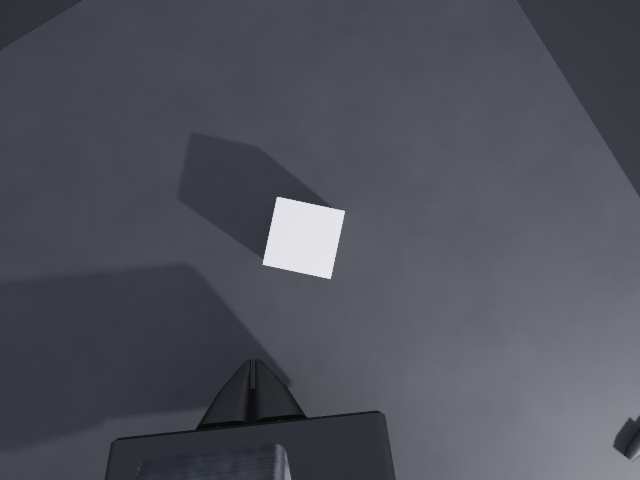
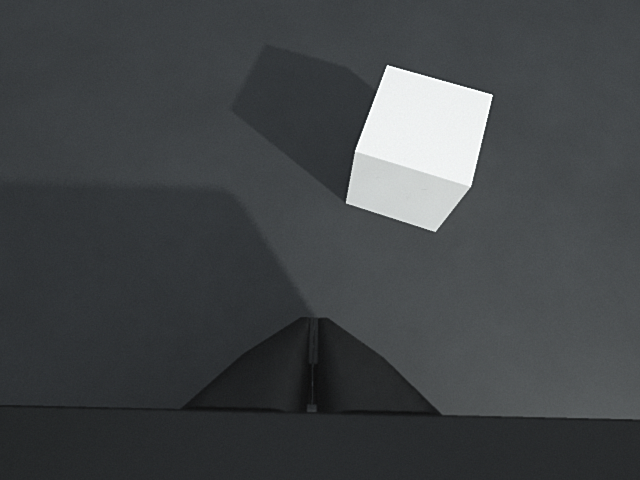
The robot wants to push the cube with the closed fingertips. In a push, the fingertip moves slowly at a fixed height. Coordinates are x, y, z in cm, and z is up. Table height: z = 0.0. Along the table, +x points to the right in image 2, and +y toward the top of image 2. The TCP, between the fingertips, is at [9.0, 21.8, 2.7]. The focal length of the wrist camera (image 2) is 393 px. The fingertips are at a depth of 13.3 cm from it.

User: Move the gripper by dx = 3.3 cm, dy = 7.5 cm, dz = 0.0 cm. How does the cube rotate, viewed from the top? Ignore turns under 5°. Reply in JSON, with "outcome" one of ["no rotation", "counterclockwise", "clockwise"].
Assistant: {"outcome": "clockwise"}

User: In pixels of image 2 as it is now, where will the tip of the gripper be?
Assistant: [395, 148]

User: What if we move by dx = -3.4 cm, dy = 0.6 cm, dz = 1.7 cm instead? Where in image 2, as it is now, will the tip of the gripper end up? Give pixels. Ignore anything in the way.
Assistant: [200, 309]

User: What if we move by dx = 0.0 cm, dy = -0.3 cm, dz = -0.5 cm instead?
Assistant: [313, 347]

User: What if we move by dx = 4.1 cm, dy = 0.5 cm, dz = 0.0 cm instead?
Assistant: [433, 323]
